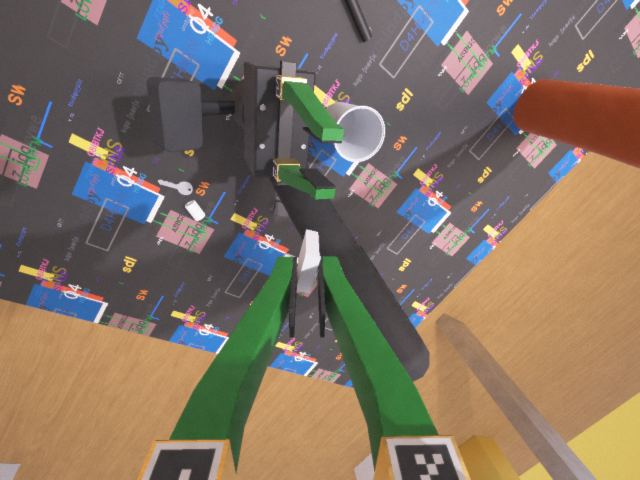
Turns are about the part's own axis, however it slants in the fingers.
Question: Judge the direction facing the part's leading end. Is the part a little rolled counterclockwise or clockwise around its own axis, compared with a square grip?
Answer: Counterclockwise

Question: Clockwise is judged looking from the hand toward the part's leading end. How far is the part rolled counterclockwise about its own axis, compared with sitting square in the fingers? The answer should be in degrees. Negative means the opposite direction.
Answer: -13.4

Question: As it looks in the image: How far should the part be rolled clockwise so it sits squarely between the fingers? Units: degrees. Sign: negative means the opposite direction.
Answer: -13.4
